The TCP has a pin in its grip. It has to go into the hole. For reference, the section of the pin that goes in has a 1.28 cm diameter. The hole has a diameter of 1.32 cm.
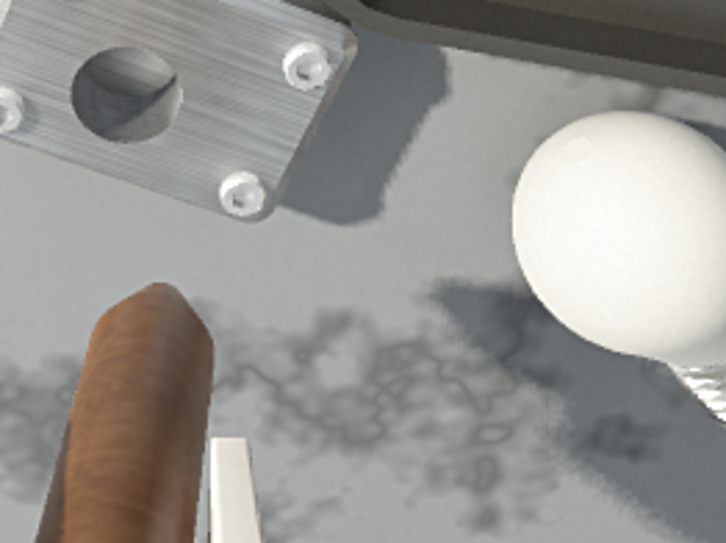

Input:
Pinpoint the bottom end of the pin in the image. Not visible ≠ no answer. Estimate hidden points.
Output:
(161, 301)

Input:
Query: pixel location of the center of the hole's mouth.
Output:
(125, 95)

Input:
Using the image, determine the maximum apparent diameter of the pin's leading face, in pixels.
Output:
46 px

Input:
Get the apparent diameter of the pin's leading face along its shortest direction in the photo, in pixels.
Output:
38 px

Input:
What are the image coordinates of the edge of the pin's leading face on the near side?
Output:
(163, 282)

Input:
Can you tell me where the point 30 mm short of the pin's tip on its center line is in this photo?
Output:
(117, 533)

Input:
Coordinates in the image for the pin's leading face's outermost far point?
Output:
(160, 321)

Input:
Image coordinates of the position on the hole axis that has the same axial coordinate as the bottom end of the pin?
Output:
(117, 189)

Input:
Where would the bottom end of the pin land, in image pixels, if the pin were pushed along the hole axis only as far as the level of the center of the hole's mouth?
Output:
(164, 197)

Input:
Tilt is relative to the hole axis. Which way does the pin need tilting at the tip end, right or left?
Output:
Left

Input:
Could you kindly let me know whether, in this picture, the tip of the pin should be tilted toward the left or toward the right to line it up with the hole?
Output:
The tip should be tilted toward the left.

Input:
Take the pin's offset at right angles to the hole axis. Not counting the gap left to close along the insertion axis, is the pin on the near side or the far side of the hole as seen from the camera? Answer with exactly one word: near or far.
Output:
far

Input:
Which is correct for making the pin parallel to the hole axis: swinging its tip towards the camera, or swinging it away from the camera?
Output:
towards

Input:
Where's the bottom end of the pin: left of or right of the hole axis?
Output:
right

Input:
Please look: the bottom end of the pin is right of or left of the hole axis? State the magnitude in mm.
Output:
right, 5 mm
